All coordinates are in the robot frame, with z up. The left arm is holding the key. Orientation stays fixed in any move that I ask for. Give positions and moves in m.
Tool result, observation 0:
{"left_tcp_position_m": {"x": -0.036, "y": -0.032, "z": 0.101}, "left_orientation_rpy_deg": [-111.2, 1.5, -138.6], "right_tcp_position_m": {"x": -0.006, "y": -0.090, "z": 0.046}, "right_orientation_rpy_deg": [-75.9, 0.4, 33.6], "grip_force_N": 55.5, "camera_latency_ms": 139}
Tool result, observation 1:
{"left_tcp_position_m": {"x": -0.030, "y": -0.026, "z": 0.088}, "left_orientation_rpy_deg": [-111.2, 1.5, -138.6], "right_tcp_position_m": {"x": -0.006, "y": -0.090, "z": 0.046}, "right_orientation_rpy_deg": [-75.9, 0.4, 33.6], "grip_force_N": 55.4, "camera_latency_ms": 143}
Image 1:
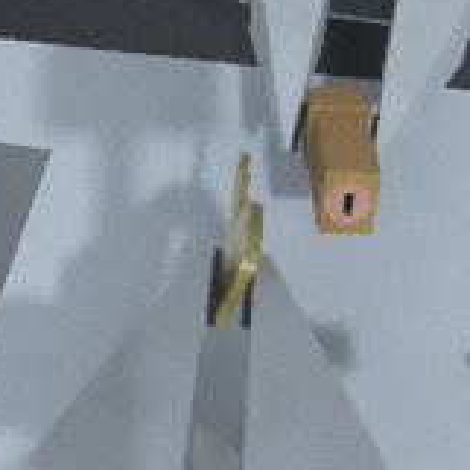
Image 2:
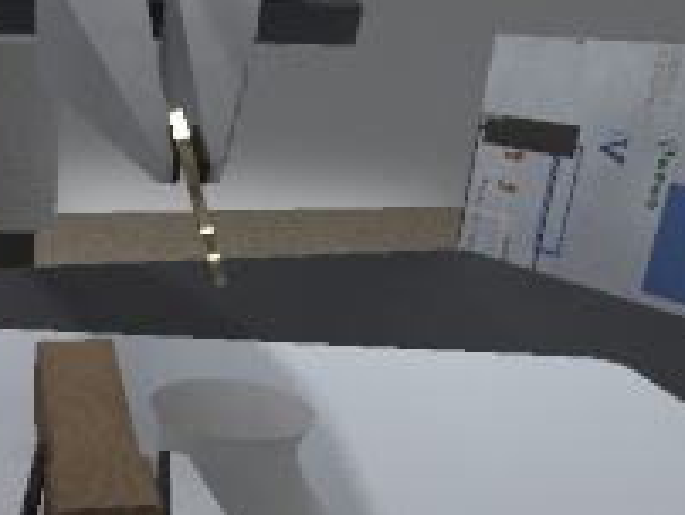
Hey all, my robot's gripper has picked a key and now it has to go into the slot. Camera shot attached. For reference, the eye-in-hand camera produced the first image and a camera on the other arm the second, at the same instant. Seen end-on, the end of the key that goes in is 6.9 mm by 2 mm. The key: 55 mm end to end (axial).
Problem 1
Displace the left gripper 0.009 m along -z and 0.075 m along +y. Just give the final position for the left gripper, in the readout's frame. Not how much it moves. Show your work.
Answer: Now at {"x": -0.030, "y": -0.026, "z": 0.088}
Move by {"x": 0.000, "y": 0.075, "z": -0.009}
x: -0.030 + 0.000 = -0.030
y: -0.026 + 0.075 = 0.049
z: 0.088 - 0.009 = 0.079
So: {"x": -0.030, "y": 0.049, "z": 0.079}
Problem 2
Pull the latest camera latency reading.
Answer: 143 ms
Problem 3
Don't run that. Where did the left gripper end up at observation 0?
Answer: {"x": -0.036, "y": -0.032, "z": 0.101}
